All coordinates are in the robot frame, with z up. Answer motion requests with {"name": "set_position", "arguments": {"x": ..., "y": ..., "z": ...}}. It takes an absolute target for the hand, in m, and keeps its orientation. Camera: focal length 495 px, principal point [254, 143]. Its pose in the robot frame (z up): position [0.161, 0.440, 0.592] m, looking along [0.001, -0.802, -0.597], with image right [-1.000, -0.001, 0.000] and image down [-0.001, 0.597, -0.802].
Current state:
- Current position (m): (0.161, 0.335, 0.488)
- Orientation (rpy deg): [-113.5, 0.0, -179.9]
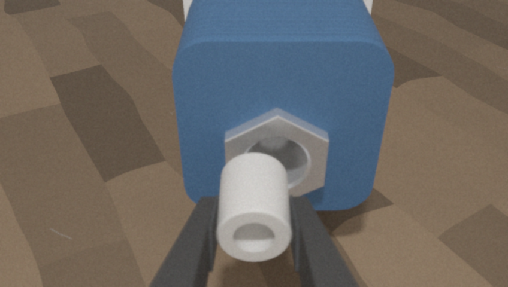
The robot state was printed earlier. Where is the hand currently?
(0.161, 0.335, 0.488)
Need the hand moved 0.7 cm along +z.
{"name": "set_position", "arguments": {"x": 0.161, "y": 0.335, "z": 0.495}}
